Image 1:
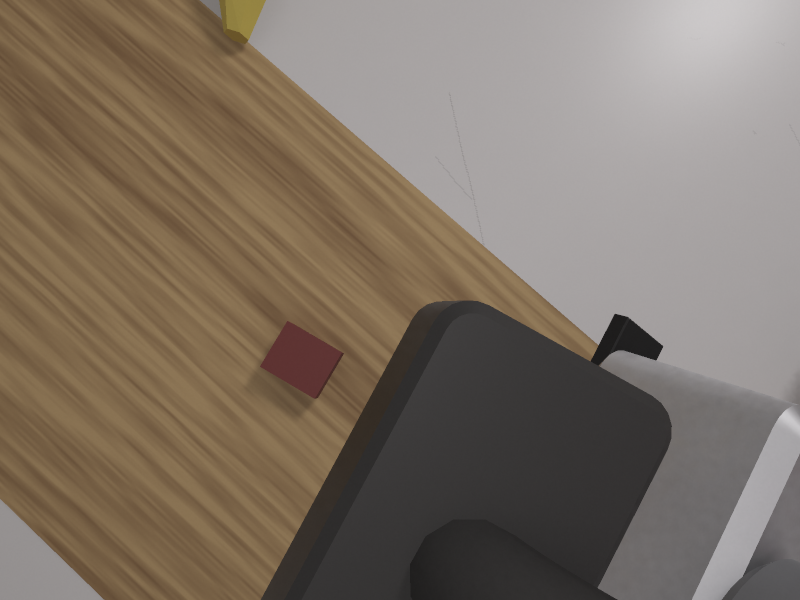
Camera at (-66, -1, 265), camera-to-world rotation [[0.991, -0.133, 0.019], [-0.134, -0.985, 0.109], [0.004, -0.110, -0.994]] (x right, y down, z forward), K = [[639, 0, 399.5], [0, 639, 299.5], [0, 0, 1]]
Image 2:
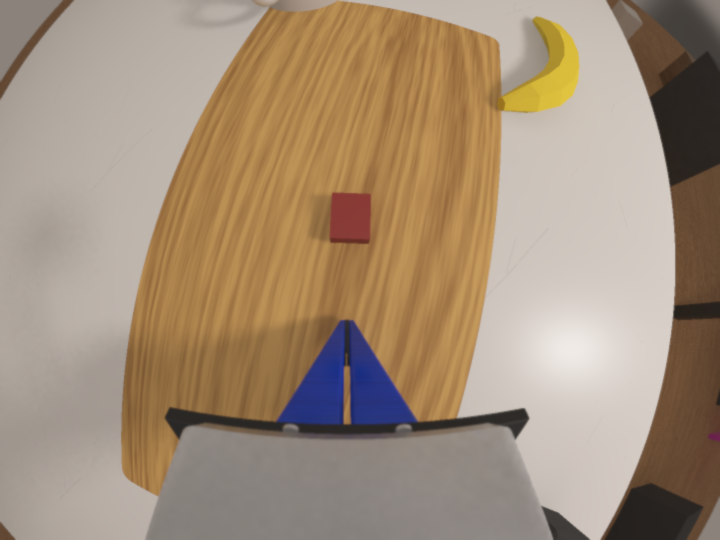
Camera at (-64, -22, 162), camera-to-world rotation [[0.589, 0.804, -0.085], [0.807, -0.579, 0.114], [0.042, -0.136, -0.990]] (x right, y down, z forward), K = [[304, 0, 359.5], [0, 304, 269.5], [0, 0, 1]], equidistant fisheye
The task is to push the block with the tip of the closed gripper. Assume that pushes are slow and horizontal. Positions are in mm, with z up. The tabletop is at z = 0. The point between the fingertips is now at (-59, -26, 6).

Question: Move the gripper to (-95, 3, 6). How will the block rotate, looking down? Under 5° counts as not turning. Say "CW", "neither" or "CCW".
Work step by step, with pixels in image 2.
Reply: The push goes from (347, 324) to (351, 234).
In image 2, it goes mostly up.
The center of mass is at (350, 218).
The push's line passes through the center of mass.
Pushing up, through the center of mass, slides it with almost no turn.
Answer: neither
